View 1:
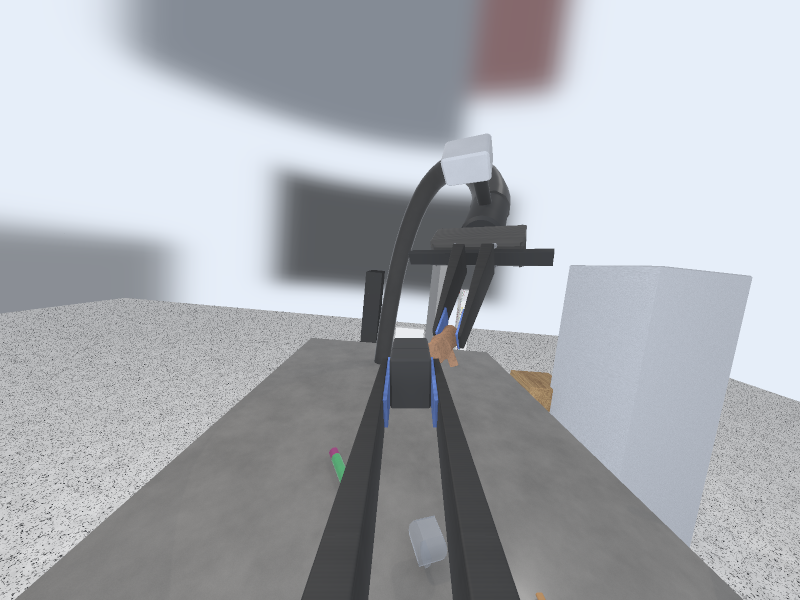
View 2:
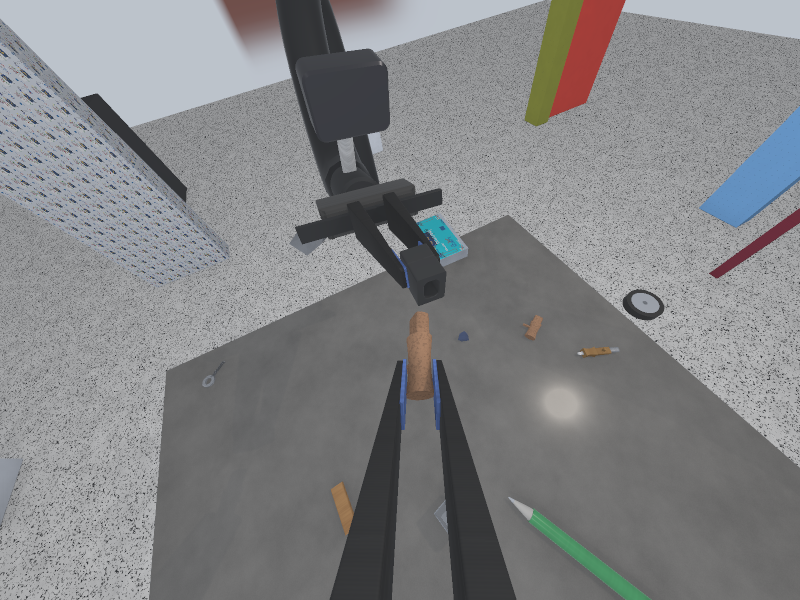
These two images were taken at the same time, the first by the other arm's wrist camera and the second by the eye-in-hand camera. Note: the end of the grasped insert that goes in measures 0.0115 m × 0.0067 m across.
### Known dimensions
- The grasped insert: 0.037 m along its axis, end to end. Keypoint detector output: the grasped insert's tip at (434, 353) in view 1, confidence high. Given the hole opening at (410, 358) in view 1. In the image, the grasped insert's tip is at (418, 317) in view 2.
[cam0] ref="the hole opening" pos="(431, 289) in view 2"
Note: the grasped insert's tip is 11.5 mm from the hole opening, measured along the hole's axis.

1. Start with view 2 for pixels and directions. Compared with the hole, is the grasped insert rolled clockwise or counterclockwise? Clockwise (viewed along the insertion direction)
Clockwise

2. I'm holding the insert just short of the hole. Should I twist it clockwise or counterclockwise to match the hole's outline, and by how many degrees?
Counterclockwise, 23 degrees.

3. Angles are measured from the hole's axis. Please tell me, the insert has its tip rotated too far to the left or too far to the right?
Too far to the right.

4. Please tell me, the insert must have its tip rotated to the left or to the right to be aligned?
To the left.

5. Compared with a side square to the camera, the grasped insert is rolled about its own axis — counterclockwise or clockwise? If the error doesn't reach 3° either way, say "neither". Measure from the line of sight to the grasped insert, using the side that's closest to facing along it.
Clockwise

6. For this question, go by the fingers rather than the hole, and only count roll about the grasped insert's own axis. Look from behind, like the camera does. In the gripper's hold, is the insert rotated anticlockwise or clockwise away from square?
It's rotated clockwise by 23 degrees.

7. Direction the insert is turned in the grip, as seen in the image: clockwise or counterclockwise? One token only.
clockwise

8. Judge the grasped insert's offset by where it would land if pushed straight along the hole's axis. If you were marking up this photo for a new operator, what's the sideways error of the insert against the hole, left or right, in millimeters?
Left, 12.5 mm
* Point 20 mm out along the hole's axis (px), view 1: (410, 343)
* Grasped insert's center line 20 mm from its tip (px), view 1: (444, 342)
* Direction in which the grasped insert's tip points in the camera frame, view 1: [-0.39, 0.10, -0.91]
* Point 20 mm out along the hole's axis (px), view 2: (450, 319)
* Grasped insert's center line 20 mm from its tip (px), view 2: (419, 356)
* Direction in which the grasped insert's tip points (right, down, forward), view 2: [0.01, -0.80, 0.60]
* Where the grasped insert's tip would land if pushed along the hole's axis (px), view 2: (409, 300)
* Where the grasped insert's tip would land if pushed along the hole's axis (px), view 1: (436, 363)

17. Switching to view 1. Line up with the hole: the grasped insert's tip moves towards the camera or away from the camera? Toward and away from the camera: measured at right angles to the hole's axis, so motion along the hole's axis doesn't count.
Towards

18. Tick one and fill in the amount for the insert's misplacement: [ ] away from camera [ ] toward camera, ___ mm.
Away from camera, 3.7 mm

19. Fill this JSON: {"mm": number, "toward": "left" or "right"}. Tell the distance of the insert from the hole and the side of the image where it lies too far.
{"mm": 12.0, "toward": "right"}
